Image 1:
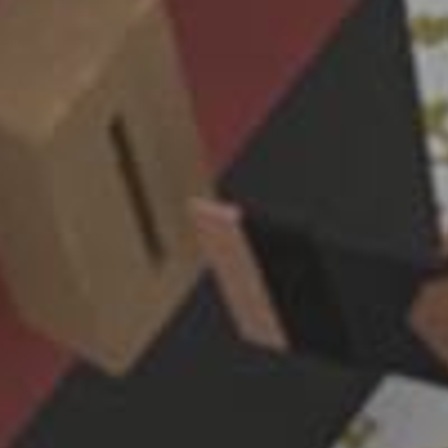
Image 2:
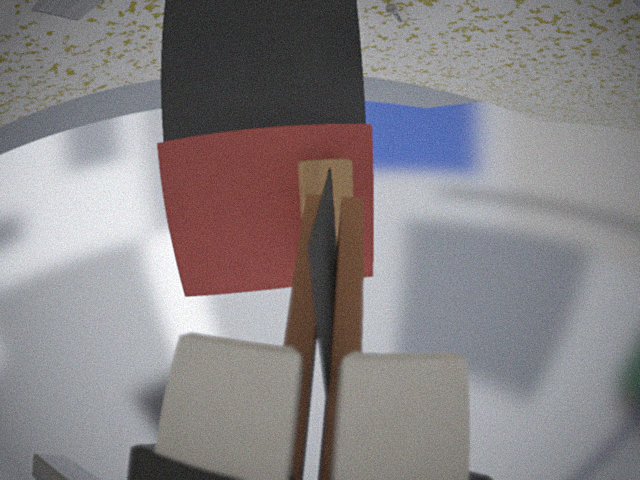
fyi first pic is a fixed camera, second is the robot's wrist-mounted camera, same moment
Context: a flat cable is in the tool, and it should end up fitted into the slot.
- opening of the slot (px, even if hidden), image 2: (329, 218)
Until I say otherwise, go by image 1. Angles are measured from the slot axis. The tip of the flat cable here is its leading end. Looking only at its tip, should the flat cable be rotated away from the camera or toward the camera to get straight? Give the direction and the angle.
Away from the camera, 2°
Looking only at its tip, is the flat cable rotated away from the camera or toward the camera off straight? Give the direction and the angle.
Toward the camera, 2°
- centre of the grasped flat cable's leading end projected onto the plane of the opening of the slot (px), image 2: (328, 200)
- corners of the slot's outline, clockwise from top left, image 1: (122, 111), (168, 259), (156, 275), (109, 127)
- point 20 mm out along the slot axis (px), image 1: (352, 317)
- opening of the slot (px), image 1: (140, 196)
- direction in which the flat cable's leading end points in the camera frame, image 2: [0.07, -0.37, 0.93]
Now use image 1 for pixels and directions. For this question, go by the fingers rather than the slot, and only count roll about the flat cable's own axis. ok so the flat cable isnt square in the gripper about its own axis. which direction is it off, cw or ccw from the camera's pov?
ccw
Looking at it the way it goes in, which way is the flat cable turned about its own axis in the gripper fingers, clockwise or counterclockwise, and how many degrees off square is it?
8° counterclockwise
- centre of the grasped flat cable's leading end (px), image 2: (333, 203)
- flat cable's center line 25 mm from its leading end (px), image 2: (330, 234)
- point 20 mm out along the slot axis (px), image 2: (346, 236)
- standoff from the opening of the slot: 6.4 mm
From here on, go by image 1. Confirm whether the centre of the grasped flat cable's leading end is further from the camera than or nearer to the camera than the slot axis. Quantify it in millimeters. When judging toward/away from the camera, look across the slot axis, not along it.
further, 5.3 mm
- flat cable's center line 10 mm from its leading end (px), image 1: (336, 301)
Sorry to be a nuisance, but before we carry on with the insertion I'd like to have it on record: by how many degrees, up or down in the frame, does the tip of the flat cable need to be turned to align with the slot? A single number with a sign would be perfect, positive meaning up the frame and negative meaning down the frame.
+14°
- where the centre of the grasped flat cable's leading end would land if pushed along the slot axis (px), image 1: (152, 232)
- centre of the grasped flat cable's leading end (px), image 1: (218, 270)
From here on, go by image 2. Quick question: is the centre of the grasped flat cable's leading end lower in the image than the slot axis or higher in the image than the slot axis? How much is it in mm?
higher, 5.7 mm
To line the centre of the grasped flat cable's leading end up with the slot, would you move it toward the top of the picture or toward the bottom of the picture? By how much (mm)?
down, 5.7 mm
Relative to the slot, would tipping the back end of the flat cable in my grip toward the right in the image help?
Yes
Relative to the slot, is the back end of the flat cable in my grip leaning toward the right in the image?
No
